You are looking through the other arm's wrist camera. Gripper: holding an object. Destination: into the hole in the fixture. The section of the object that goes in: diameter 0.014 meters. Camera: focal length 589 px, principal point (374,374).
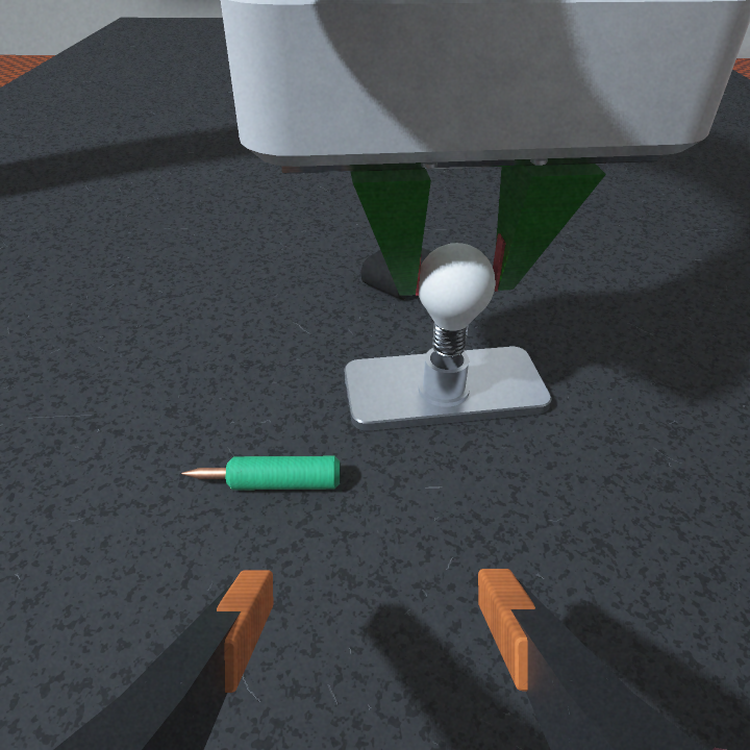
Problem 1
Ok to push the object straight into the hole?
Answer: Yes. It's lined up and straight, so guide it straight in.
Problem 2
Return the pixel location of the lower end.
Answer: (448,347)
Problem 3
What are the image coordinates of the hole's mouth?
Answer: (447,358)
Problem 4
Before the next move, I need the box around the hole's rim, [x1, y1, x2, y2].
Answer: [430, 348, 463, 369]
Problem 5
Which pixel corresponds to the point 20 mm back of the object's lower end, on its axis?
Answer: (452,307)
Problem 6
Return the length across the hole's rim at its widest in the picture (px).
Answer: 34 px
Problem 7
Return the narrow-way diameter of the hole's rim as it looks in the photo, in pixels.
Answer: 21 px
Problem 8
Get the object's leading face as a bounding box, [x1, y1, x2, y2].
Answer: [432, 337, 464, 357]
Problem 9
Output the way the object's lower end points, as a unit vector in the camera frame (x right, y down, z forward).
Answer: [0.00, 0.76, 0.66]
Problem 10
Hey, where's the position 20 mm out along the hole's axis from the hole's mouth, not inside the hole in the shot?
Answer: (451,320)
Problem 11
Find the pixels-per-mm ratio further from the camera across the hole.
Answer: 1.5
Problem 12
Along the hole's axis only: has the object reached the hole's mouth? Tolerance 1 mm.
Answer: no
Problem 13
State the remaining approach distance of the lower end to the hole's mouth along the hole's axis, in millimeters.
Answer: 6.1 mm
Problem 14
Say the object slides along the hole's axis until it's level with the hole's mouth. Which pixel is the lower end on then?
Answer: (447,359)
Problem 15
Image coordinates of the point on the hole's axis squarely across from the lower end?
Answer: (448,347)
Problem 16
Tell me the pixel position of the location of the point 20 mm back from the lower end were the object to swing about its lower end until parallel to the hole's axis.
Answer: (452,307)
